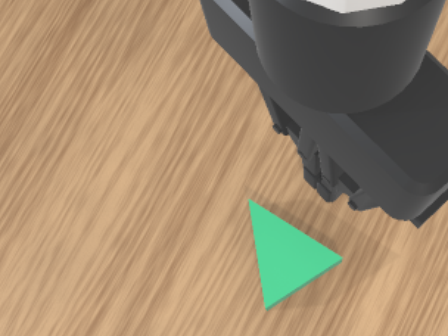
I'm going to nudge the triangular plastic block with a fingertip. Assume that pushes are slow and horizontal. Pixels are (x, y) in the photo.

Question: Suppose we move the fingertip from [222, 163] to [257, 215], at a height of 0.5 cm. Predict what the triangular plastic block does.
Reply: It slides along with almost no turn.
